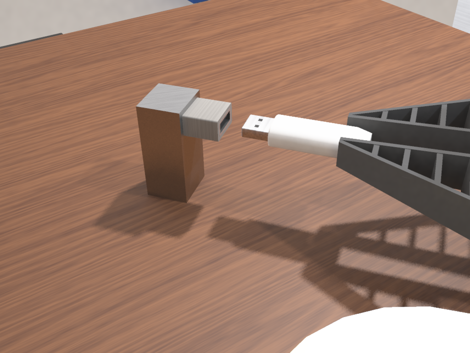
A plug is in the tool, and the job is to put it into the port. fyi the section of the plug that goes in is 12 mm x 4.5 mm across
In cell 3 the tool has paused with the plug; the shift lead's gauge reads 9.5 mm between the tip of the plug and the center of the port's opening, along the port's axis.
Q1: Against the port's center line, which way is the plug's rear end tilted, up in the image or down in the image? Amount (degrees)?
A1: 0.1 degrees down

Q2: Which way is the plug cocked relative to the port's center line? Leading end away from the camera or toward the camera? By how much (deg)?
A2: 0.0 degrees

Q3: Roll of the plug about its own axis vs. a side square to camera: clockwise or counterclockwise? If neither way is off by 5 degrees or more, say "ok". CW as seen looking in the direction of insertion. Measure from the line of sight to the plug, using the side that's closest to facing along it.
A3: Counterclockwise
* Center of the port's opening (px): (225, 121)
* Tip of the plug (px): (245, 125)
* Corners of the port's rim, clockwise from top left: (229, 110), (229, 119), (220, 133), (219, 124)
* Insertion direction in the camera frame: [-0.94, -0.18, 0.27]
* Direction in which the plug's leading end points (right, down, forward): [-0.94, -0.19, 0.27]
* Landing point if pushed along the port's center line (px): (225, 121)
